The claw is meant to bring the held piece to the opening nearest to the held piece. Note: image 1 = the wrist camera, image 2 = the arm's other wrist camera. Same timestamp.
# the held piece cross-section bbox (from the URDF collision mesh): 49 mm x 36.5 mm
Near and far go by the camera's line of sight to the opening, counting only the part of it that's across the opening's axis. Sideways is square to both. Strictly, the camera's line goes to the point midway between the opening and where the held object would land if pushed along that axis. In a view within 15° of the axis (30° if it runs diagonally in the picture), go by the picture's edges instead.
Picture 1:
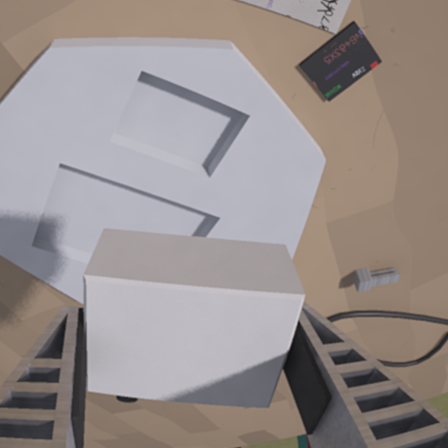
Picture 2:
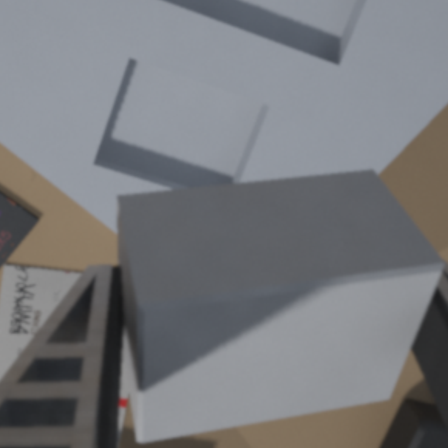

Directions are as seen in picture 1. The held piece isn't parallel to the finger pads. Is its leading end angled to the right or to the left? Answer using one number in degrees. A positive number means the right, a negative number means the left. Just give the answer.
10

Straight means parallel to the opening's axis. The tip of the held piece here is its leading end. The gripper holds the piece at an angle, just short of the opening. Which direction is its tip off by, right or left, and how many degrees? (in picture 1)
Right, 2 degrees

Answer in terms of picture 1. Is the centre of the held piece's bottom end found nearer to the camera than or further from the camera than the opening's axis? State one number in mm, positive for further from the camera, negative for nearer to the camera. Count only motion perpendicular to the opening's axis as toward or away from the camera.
-1

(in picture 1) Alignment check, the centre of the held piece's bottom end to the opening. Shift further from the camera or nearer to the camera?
Further

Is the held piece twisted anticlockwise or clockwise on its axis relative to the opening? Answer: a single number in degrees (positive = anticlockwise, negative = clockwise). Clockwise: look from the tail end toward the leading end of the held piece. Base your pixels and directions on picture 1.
21

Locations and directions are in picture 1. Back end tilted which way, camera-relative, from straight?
Toward the camera.

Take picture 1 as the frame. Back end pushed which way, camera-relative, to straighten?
Away from the camera.

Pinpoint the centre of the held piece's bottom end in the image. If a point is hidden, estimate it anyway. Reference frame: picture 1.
[188, 292]

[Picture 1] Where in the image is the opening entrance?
[178, 128]

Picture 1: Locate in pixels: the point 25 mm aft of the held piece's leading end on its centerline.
[186, 349]

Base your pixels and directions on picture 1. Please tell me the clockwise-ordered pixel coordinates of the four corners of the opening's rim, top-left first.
[141, 70], [250, 115], [209, 178], [109, 141]

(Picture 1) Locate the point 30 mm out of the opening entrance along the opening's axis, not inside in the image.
[181, 170]

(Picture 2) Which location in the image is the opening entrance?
[181, 135]

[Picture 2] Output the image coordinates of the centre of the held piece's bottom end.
[238, 250]

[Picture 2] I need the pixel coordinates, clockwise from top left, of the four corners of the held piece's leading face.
[120, 195], [366, 170], [332, 293], [122, 322]

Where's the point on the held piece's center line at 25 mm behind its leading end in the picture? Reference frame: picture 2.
[281, 355]

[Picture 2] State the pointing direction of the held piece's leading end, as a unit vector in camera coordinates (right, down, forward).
[-0.20, -0.56, 0.80]

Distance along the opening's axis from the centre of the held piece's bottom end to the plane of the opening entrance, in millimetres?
89 mm

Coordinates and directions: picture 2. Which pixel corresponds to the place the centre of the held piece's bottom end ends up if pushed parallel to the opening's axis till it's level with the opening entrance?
[180, 139]

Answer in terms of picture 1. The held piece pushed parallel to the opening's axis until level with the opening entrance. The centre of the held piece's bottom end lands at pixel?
[180, 125]

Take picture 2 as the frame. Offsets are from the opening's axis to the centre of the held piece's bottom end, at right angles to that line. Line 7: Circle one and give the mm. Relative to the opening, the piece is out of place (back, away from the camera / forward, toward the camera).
Back, away from the camera, 1 mm

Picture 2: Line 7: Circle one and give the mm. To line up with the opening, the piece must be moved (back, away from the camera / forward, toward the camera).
Forward, toward the camera, 1 mm
